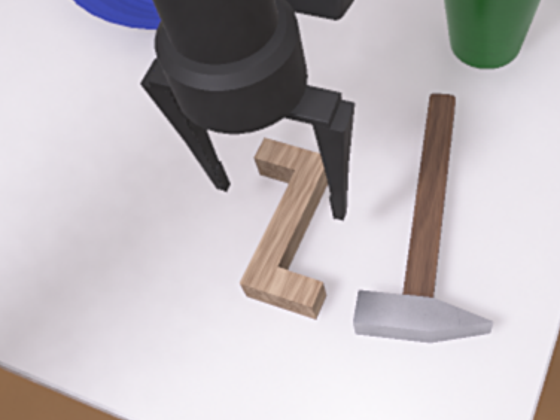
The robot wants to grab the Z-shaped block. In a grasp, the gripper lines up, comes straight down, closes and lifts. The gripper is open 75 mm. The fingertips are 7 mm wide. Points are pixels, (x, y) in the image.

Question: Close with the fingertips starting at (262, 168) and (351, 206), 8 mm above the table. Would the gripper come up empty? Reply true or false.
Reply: true
